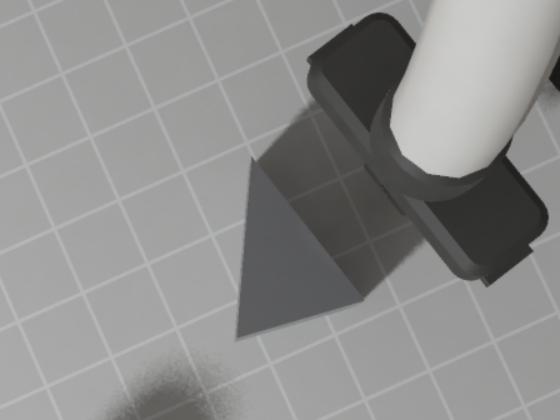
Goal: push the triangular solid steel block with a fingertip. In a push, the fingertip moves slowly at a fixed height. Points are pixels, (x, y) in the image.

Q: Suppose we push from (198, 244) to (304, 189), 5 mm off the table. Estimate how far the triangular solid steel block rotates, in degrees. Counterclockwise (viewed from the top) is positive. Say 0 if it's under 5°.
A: -45
